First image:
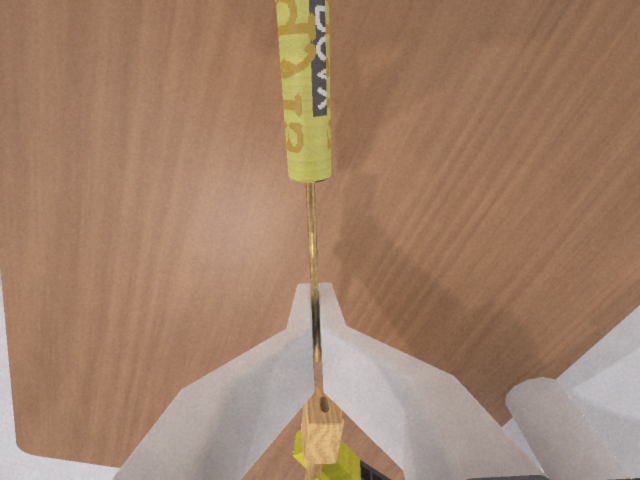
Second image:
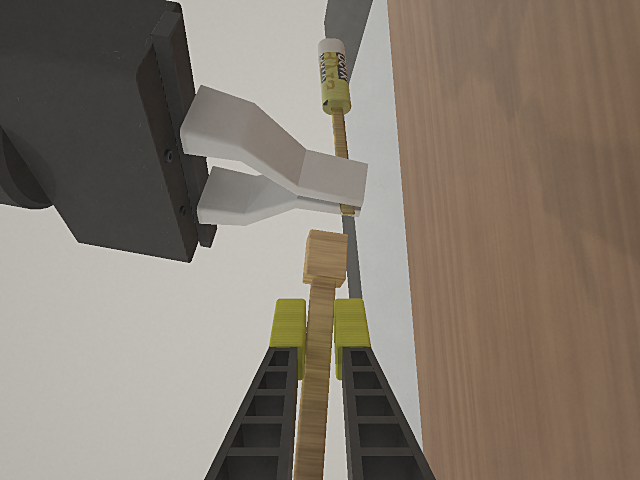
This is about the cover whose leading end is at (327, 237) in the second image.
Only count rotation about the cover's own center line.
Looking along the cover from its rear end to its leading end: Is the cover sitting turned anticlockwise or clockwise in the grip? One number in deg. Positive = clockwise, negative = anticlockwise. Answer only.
9.7
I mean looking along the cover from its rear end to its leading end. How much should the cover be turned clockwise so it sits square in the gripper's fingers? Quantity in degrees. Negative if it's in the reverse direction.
-9.7
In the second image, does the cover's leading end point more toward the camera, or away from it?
away
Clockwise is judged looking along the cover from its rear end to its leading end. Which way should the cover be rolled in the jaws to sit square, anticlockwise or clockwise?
anticlockwise
